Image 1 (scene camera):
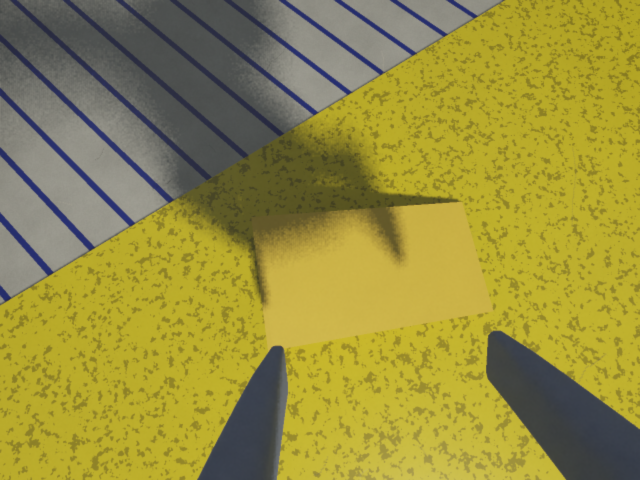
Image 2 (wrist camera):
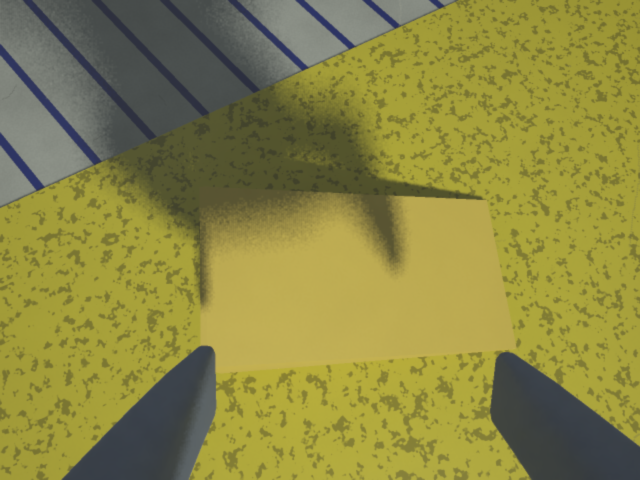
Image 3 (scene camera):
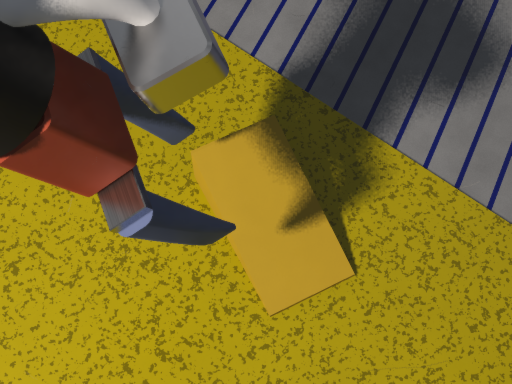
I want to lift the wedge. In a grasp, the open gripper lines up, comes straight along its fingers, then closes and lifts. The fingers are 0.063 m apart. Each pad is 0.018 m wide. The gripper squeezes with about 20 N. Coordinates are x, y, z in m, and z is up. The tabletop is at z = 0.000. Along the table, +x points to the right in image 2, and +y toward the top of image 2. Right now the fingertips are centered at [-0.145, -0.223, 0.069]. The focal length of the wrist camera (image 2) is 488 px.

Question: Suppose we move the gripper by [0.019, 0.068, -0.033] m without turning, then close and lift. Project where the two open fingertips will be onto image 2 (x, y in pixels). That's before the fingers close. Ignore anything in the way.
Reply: [304, 173] and [491, 178]

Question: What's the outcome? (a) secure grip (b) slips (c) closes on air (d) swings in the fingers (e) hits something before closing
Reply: c
